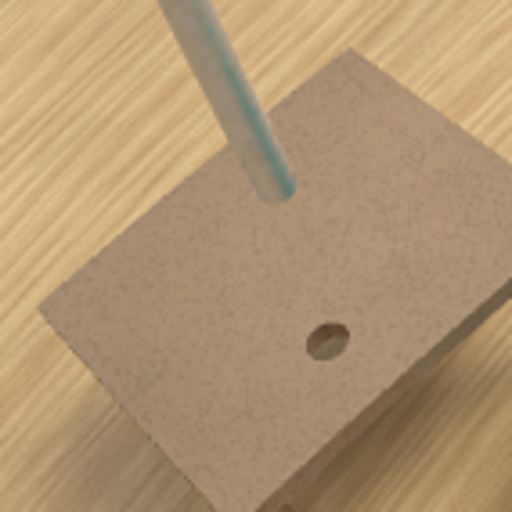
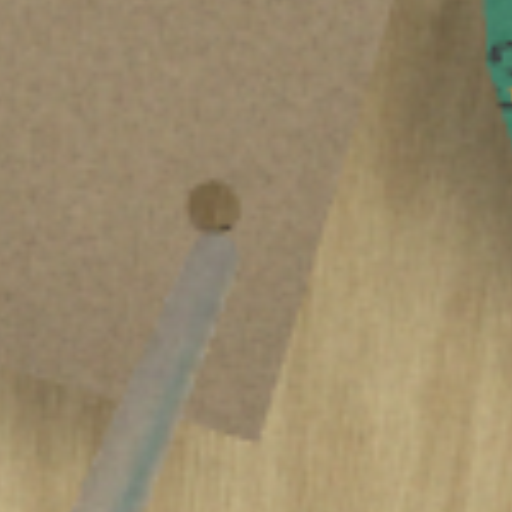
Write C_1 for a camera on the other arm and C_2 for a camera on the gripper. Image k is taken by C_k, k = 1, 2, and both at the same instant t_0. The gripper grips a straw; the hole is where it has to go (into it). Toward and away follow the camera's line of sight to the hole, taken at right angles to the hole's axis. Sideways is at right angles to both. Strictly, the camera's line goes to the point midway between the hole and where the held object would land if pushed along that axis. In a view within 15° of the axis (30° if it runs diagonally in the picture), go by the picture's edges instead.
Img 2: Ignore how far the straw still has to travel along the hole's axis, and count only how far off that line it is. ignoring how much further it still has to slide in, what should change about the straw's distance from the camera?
make it farther
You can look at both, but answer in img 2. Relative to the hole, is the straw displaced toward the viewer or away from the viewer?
Toward the viewer
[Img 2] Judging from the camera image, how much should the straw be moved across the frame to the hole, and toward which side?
2.3 mm toward the left
